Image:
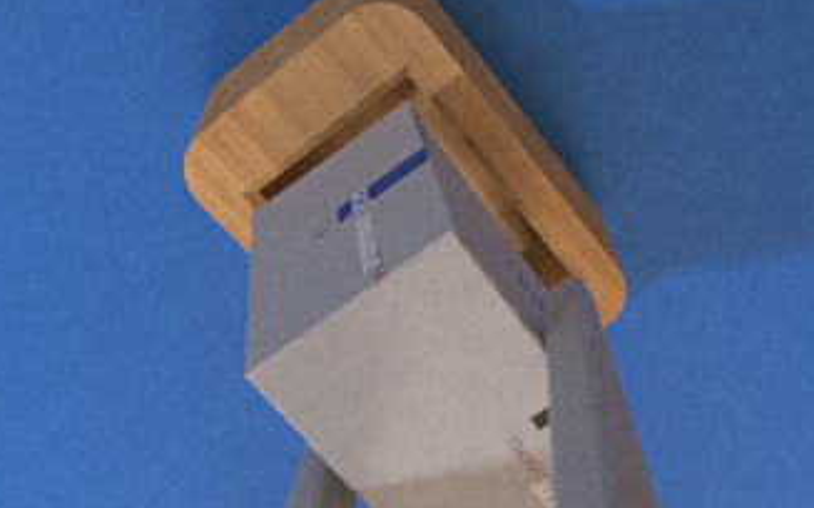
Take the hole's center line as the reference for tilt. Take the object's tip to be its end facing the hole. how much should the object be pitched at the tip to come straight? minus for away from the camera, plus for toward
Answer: +3°
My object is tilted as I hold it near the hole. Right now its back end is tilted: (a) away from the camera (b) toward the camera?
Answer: b
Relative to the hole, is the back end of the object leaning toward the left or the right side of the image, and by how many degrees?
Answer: Toward the right side, 5 degrees
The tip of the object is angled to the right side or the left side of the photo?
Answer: It is angled to the left side.
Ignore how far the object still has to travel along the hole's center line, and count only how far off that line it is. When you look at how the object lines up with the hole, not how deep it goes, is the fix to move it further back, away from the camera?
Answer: Yes
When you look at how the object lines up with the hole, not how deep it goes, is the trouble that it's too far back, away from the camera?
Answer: No
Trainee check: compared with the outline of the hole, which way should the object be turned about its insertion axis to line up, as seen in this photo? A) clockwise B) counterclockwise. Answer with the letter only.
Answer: B
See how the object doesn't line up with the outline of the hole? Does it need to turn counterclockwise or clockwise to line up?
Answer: counterclockwise
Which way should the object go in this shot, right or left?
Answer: It should go right.
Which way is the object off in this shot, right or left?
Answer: It's off to the left.
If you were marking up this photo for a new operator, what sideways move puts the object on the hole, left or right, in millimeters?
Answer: Right, 1.6 mm
